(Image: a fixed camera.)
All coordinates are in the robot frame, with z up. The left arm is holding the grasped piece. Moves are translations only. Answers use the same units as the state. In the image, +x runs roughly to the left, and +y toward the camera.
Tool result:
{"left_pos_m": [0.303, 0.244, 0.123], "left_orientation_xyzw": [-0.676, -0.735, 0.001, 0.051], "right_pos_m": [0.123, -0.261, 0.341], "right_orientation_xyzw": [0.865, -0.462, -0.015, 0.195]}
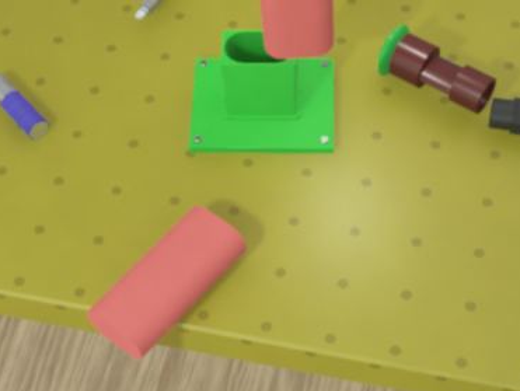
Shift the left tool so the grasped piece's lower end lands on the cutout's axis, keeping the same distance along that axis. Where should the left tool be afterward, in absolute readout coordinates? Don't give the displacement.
[0.326, 0.242, 0.123]
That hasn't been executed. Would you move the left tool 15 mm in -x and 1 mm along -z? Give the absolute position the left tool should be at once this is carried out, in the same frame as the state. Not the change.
[0.288, 0.244, 0.122]
